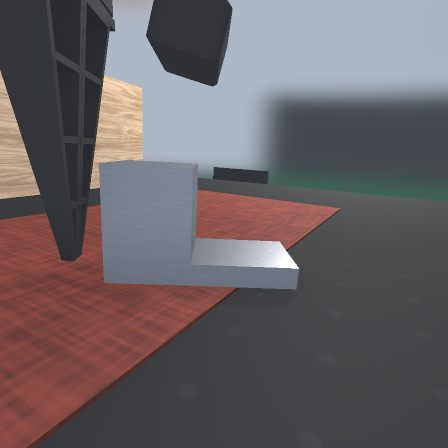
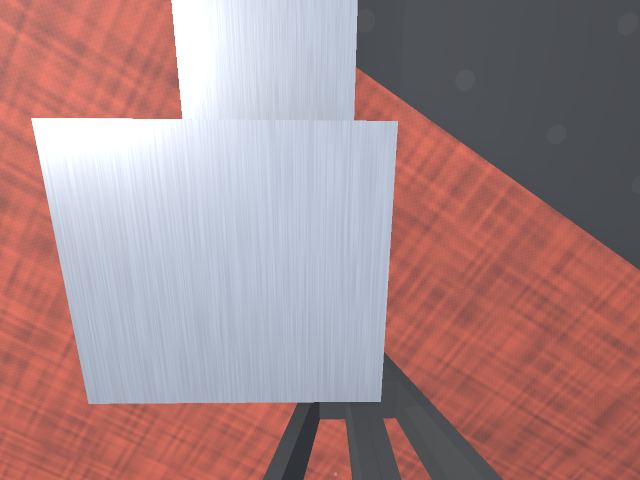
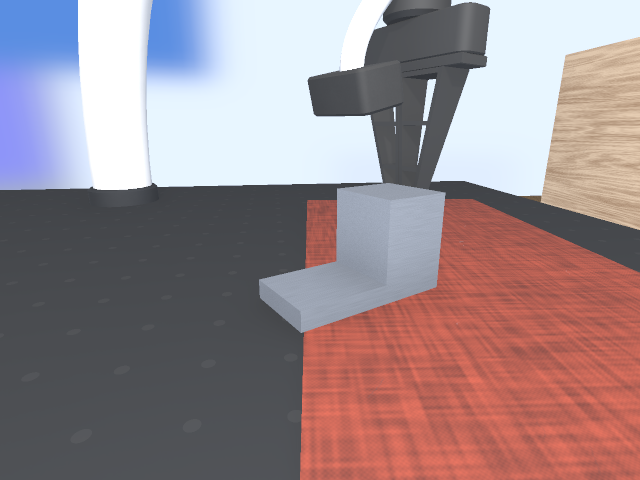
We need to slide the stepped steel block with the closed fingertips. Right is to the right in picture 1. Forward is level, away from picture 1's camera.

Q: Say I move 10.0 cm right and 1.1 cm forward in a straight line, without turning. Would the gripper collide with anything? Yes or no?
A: Yes
